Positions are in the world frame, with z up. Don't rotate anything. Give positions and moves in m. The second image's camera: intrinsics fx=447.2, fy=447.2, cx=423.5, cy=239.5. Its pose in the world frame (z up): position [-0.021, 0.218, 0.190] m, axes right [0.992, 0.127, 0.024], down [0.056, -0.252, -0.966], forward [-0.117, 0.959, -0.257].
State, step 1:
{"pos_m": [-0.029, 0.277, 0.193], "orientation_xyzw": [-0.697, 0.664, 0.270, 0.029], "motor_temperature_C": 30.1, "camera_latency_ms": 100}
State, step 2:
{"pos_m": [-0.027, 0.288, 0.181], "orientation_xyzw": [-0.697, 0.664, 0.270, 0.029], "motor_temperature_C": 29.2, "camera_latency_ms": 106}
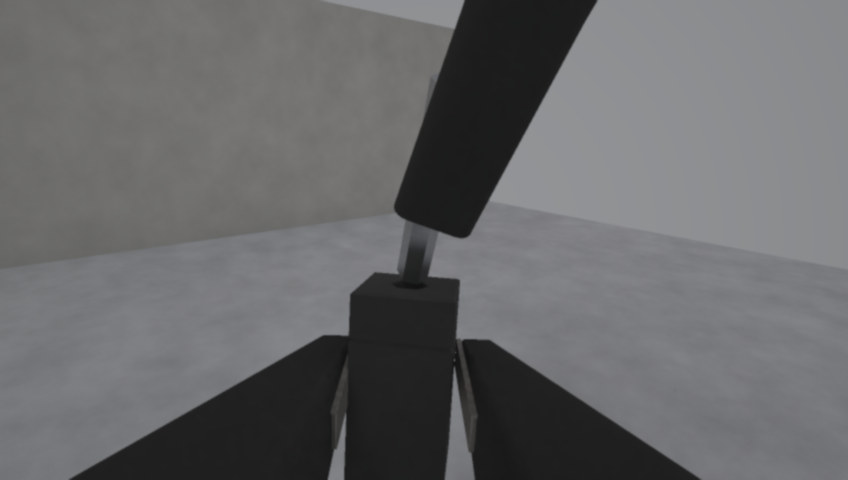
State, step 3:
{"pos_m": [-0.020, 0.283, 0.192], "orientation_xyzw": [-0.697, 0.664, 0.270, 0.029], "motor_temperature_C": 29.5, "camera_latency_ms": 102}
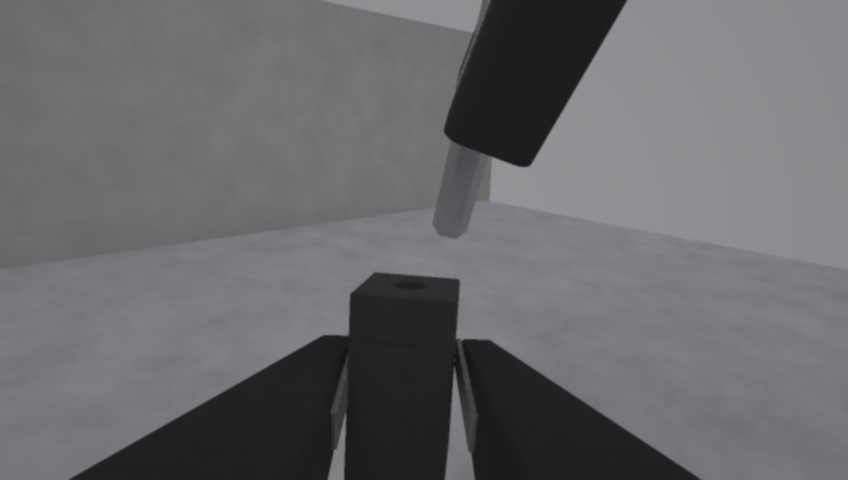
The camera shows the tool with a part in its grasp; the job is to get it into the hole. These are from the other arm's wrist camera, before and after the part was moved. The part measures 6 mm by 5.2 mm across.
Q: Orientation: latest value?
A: [-0.697, 0.664, 0.270, 0.029]
